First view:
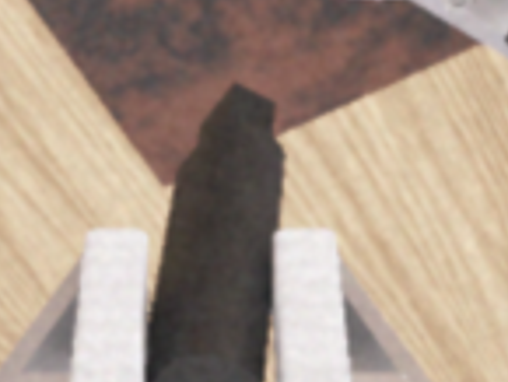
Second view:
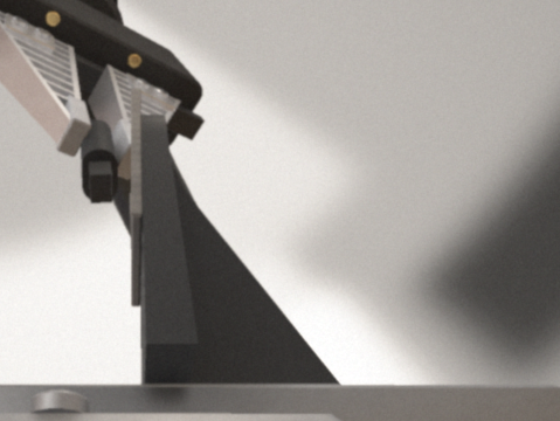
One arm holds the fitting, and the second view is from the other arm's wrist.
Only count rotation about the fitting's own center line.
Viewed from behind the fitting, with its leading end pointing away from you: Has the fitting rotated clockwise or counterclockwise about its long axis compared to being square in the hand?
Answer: Clockwise

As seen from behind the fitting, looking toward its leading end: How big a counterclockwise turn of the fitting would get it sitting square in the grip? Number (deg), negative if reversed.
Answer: +29

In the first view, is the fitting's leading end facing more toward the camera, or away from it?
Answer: Away

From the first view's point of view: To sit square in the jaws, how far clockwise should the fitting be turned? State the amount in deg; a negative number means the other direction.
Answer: -29

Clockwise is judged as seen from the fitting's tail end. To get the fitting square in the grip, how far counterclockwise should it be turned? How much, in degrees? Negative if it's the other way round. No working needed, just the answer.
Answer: +29
